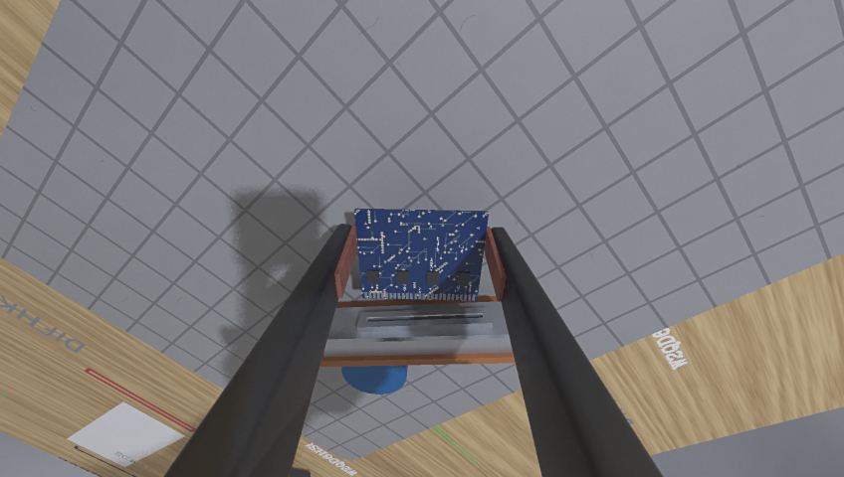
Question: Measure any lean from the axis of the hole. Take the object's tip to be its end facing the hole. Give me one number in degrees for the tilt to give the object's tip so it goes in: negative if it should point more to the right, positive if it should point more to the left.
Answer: -7°
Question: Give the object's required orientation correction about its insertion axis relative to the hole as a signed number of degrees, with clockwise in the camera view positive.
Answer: 3°
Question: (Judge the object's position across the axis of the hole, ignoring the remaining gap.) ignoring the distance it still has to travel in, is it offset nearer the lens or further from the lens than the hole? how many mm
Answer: further from the lens, 5 mm
